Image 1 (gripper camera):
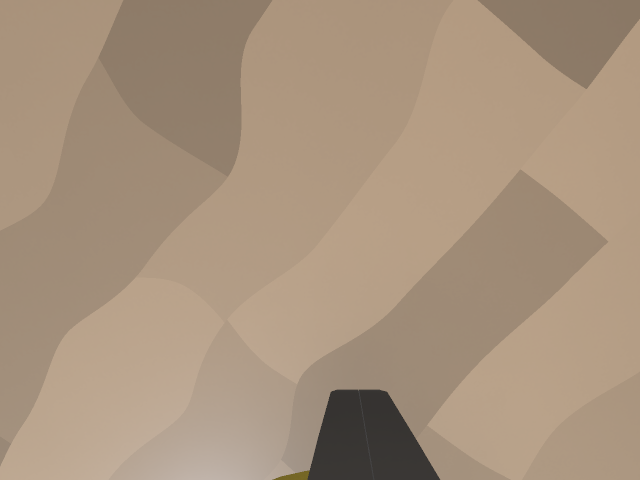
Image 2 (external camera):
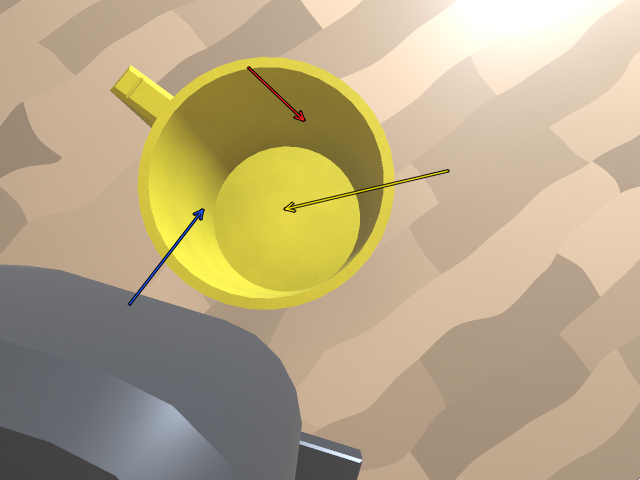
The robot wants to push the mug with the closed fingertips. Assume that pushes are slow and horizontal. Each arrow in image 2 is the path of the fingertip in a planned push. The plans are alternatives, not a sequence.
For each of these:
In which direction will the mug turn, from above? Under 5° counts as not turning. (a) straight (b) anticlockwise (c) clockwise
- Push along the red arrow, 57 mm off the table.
c
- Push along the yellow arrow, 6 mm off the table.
a
